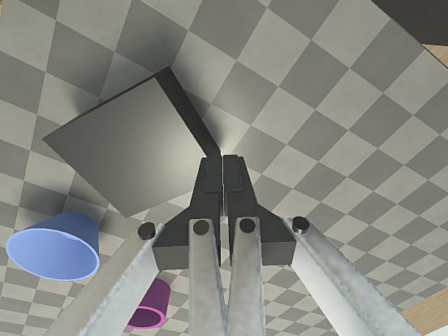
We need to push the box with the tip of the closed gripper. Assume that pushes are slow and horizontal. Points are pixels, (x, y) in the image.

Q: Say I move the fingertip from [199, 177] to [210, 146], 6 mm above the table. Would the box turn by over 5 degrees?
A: Yes
